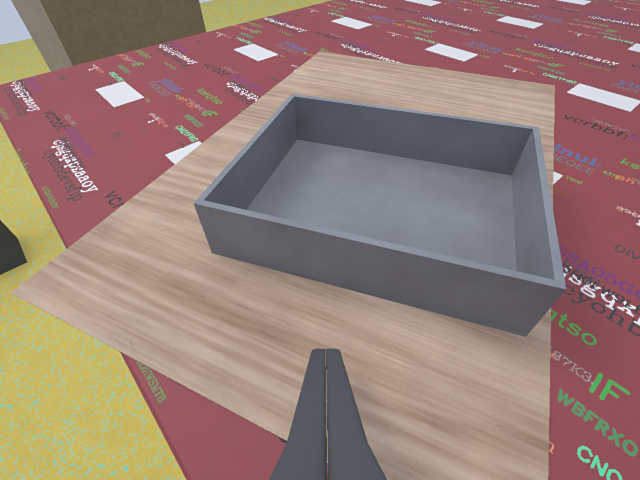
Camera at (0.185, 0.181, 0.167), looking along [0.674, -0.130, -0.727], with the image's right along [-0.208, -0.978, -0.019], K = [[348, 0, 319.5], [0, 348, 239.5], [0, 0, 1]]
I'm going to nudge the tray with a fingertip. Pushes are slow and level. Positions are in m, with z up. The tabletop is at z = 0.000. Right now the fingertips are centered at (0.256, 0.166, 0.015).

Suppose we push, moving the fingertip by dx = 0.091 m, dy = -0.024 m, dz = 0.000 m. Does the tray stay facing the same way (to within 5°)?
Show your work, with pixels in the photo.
The push goes from (325, 352) to (331, 213).
In the photo, it goes mostly up.
The center of mass is at (380, 196).
The push's line passes left of the center of mass.
Pushing up, left of the center of mass, turns it clockwise.
Answer: No.

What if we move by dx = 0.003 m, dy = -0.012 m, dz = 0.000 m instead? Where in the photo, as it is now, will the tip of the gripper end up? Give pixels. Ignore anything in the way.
(350, 341)

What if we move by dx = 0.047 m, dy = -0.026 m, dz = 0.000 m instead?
(352, 265)
